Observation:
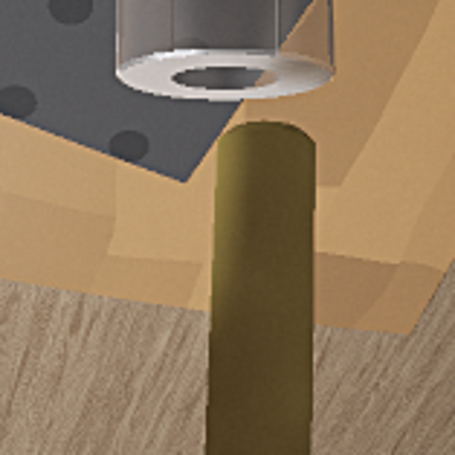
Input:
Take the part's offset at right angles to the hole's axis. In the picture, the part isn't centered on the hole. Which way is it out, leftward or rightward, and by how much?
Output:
Rightward, 4 mm
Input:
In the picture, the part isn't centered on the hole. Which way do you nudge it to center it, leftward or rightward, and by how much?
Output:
Leftward, 4 mm
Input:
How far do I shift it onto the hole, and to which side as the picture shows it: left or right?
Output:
4 mm to the left
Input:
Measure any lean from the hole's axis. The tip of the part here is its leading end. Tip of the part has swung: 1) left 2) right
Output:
2
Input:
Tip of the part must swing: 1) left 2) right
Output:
1
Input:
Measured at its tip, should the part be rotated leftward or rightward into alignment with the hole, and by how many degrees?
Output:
Leftward, 2.1°
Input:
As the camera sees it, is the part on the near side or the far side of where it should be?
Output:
the near side
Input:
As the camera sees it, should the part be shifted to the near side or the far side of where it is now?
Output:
the far side
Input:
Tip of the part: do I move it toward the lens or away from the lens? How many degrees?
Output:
Toward the lens, 8.8°
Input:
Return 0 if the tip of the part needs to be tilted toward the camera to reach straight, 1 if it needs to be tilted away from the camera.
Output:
0
